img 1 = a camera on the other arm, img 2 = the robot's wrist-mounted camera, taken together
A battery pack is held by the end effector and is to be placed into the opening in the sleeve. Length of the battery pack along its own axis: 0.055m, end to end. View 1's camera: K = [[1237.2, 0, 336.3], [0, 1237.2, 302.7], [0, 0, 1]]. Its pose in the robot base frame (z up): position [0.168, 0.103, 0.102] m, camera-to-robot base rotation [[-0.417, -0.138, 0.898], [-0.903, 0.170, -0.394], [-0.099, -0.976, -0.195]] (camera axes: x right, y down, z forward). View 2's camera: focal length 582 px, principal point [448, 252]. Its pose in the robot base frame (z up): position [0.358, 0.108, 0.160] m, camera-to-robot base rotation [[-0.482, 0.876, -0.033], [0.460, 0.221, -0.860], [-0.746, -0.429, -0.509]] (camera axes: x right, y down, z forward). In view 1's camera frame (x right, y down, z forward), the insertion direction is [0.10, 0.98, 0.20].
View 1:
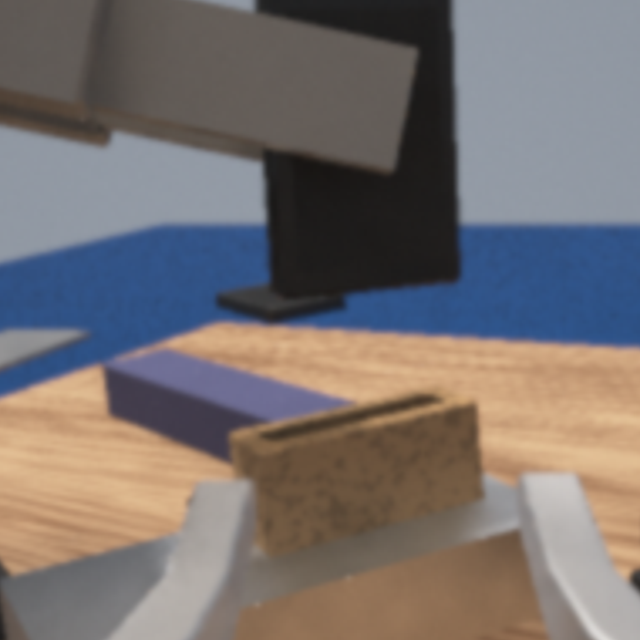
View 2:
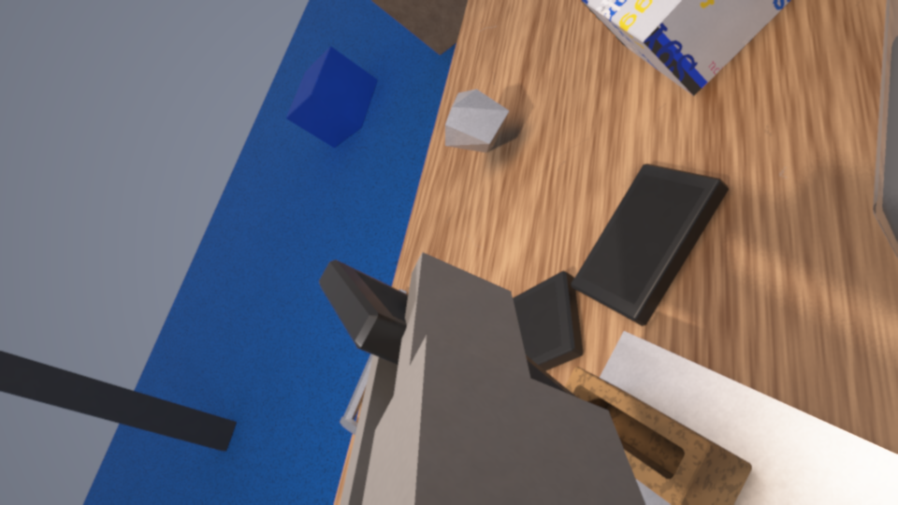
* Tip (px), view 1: [367, 290]
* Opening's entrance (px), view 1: [354, 416]
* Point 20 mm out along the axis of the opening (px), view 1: [343, 311]
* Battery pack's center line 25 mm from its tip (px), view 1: [361, 153]
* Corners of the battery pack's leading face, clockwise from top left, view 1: [275, 297], [444, 280], [456, 283], [284, 300]
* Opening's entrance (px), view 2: [619, 427]
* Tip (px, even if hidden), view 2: [545, 388]
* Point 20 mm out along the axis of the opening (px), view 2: [567, 403]
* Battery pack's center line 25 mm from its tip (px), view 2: [462, 351]
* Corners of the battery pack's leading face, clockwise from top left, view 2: [515, 350], [593, 415], [582, 435], [506, 366]
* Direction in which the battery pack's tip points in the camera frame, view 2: [0.78, 0.43, 0.45]
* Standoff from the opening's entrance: 0.0232 m
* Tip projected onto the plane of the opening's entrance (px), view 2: [605, 416]
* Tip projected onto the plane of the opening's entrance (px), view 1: [378, 411]
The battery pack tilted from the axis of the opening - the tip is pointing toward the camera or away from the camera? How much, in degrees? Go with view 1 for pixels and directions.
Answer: 2.6° toward
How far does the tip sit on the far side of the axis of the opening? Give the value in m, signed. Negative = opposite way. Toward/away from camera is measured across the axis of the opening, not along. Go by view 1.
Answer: +0.0018
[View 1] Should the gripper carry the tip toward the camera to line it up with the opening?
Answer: Yes
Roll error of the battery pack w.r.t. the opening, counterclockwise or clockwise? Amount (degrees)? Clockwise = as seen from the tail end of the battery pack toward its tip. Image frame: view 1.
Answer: 4.2° clockwise
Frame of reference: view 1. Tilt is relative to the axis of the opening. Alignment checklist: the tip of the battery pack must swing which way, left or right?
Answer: right
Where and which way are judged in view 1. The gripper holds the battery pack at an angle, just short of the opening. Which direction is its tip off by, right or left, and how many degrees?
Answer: Left, 3.1 degrees
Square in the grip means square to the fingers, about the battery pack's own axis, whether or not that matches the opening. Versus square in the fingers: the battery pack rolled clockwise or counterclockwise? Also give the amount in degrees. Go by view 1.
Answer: 15.5° counterclockwise
